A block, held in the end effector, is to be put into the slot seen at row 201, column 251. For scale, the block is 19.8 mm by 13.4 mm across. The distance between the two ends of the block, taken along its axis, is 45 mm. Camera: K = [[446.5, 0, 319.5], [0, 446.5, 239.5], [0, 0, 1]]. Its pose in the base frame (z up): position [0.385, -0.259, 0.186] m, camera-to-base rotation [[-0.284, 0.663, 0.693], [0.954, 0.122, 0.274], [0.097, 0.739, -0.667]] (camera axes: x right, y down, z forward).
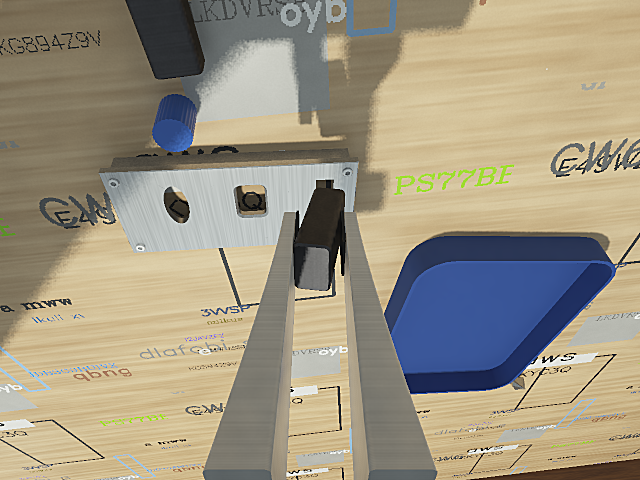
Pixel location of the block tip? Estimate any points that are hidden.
(329, 208)
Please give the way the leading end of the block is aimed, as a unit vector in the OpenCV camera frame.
[0.15, -0.53, 0.83]
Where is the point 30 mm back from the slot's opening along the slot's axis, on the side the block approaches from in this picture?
(251, 245)
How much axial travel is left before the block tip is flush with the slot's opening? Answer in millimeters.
34 mm
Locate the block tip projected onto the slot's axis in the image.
(251, 251)
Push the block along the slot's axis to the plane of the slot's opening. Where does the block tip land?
(321, 159)
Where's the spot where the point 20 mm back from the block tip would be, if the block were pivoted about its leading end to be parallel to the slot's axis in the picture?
(334, 242)
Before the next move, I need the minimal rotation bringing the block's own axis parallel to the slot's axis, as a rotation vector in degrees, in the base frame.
[-18, 10, 0]
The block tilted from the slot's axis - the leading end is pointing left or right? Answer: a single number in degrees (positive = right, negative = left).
14.4
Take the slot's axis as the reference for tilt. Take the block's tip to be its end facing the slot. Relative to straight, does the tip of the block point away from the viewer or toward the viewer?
away
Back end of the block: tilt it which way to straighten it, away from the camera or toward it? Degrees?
Away from the camera, 15.5°
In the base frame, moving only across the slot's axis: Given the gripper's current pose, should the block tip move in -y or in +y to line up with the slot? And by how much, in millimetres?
-y, 28 mm
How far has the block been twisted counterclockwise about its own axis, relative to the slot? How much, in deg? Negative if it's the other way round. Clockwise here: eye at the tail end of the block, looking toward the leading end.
1.2
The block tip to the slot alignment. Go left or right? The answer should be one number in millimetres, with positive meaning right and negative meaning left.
-36
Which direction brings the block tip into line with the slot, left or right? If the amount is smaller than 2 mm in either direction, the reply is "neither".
Left
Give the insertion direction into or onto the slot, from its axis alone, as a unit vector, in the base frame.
[0.00, 0.00, -1.00]
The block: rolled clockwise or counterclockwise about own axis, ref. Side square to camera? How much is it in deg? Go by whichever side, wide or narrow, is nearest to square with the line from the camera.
Counterclockwise, 13.1°
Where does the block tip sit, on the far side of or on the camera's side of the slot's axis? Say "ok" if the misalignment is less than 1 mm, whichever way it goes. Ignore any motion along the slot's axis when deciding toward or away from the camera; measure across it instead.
Camera's side
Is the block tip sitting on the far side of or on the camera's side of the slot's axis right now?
Camera's side
